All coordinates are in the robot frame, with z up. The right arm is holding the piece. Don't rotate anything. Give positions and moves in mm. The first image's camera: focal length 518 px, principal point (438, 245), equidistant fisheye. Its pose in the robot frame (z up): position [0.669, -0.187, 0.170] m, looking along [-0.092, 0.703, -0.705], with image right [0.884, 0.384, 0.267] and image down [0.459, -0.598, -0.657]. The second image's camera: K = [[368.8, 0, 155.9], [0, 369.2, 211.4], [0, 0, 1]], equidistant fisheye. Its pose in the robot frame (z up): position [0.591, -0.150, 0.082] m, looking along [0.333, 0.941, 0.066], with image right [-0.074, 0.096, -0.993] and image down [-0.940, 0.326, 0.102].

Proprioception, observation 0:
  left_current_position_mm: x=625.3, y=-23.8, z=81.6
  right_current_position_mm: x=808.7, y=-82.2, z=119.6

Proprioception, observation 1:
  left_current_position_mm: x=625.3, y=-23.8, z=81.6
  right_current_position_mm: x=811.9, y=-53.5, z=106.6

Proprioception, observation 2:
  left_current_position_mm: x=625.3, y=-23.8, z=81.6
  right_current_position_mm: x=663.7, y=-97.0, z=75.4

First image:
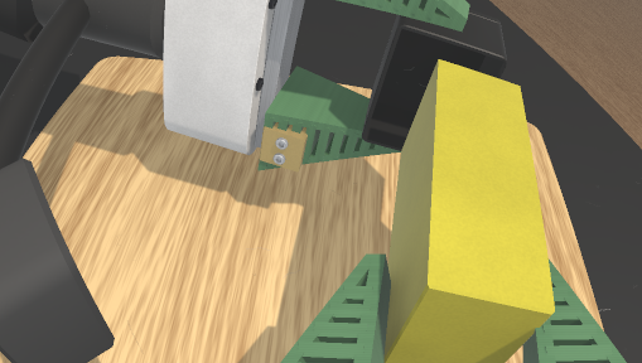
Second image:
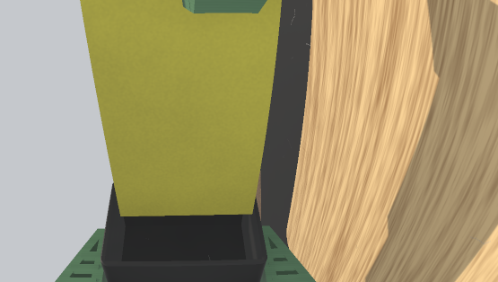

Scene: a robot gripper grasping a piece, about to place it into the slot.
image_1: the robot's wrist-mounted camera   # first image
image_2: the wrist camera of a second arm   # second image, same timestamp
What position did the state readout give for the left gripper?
x=625.3, y=-23.8, z=81.6
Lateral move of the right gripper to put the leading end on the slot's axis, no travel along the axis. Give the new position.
x=654.3, y=-101.0, z=77.1
